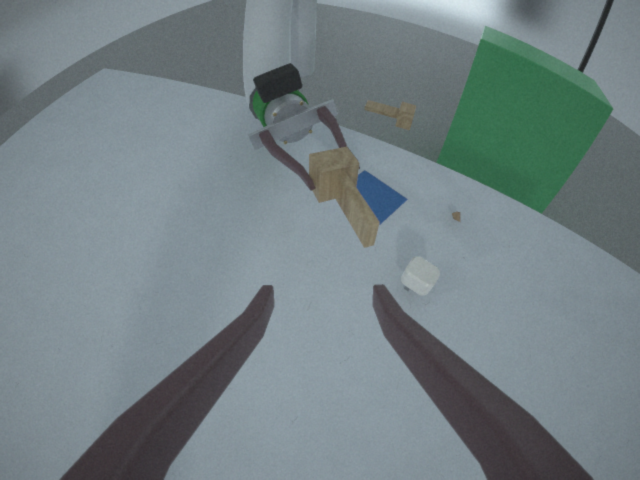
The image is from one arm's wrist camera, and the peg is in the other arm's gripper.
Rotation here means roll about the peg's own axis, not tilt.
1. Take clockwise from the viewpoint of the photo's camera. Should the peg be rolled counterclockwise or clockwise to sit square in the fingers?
counterclockwise
